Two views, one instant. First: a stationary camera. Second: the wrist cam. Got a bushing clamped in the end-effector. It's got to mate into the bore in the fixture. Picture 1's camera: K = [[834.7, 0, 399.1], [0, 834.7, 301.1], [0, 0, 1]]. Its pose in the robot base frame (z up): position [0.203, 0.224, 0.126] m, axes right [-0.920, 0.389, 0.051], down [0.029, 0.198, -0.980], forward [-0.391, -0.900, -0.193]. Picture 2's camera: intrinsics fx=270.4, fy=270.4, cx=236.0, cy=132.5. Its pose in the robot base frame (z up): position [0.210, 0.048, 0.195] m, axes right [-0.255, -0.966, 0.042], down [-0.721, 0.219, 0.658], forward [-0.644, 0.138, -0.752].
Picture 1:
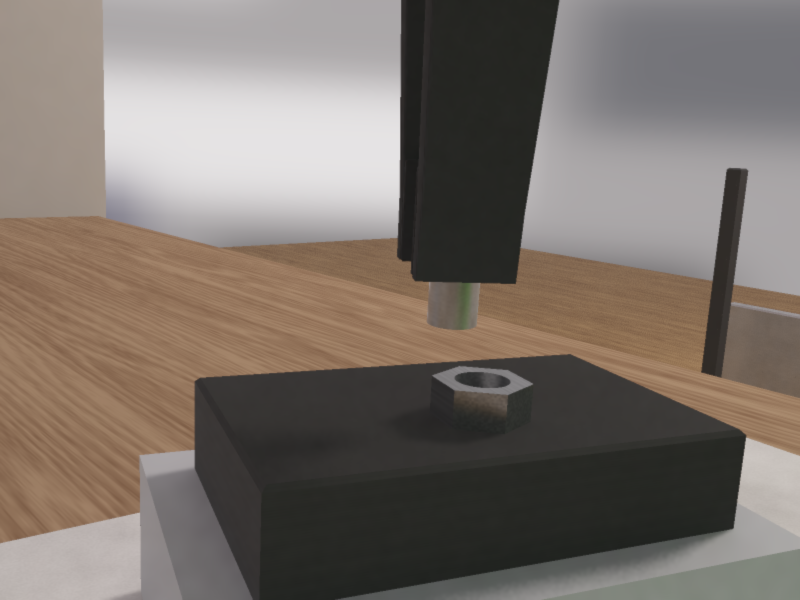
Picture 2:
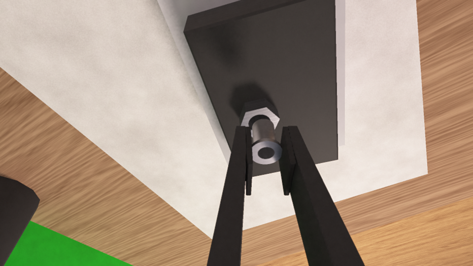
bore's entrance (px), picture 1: (482, 379)
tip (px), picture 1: (451, 323)
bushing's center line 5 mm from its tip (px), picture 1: (453, 302)
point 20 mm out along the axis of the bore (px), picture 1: (488, 297)
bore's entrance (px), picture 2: (259, 123)
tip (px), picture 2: (263, 127)
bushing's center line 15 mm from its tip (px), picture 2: (265, 146)
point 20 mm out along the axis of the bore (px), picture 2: (263, 146)
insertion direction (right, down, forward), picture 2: [-0.04, -0.66, 0.75]
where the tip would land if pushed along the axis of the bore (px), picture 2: (260, 112)
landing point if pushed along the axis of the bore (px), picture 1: (447, 379)
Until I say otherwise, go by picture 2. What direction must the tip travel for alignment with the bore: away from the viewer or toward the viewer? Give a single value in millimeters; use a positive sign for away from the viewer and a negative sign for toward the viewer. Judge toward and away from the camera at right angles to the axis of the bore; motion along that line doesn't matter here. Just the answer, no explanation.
+8
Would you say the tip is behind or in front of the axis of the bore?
in front
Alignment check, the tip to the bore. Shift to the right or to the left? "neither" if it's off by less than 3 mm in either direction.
neither
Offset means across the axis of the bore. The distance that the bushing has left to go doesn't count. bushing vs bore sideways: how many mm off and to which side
2 mm, right
